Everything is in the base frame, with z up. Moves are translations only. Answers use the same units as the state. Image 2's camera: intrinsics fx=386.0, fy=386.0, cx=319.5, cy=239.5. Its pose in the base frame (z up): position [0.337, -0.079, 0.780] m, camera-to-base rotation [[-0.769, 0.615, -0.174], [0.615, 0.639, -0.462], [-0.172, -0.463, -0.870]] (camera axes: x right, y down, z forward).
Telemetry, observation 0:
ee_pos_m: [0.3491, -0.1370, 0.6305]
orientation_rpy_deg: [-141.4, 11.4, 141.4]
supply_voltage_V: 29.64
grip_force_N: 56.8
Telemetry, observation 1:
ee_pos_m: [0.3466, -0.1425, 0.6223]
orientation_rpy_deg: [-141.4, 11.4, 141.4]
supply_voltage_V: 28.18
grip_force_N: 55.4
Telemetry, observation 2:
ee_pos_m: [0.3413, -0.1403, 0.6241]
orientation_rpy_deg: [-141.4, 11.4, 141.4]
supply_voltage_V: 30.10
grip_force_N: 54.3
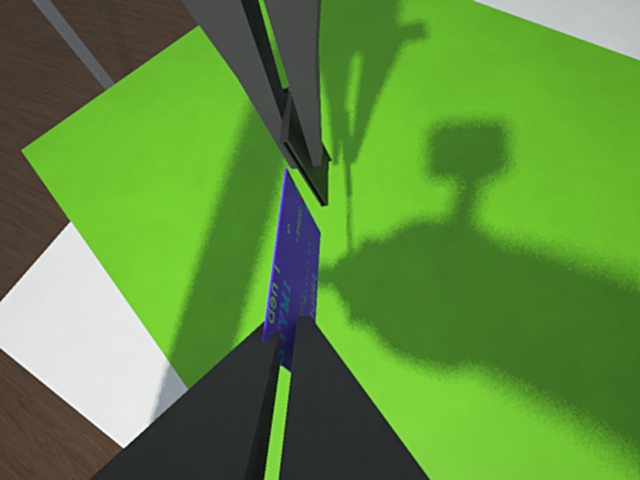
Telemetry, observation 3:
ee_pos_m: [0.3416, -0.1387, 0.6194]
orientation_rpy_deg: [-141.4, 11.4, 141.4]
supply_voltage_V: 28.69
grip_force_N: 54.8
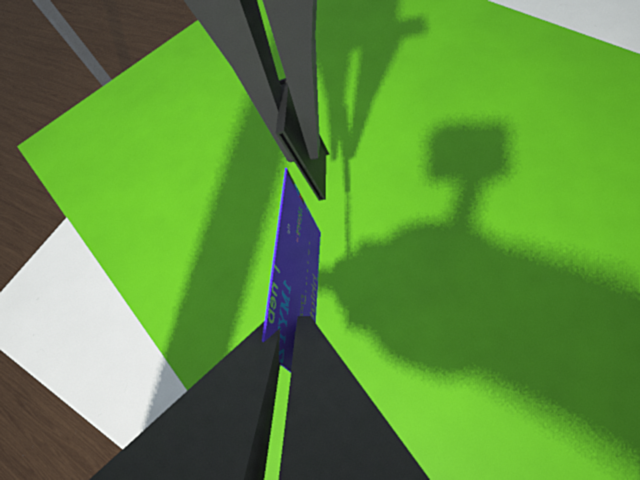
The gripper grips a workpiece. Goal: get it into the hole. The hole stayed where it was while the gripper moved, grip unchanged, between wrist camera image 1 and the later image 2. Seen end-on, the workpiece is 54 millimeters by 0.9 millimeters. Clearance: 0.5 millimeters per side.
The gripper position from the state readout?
[0.3416, -0.1387, 0.6194]

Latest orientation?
[-141.4, 11.4, 141.4]

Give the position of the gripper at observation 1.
[0.3466, -0.1425, 0.6223]
